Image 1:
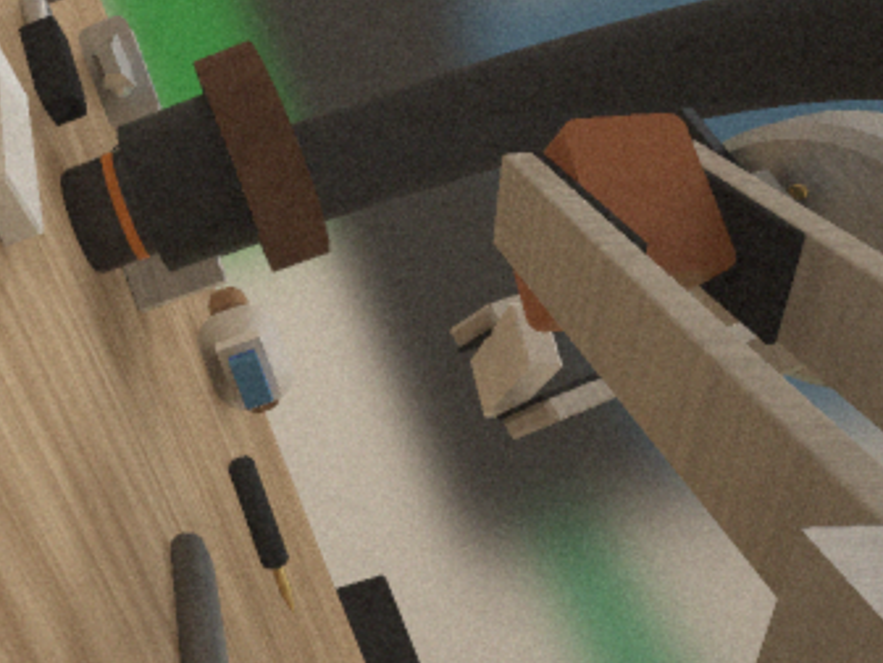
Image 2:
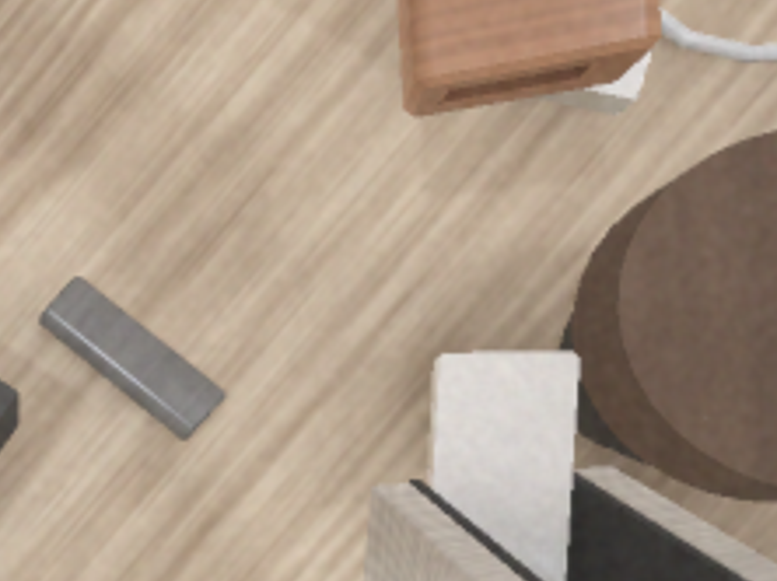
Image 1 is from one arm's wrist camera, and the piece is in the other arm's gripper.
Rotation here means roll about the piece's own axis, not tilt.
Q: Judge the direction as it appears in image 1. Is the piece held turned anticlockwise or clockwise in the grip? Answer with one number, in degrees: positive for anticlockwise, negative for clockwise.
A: -19
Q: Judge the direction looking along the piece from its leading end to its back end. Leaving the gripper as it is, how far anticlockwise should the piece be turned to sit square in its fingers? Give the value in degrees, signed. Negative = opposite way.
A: 19
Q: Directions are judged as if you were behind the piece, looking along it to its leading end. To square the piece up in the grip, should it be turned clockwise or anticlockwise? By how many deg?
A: 19 deg clockwise
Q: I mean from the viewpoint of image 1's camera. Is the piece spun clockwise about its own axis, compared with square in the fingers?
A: yes
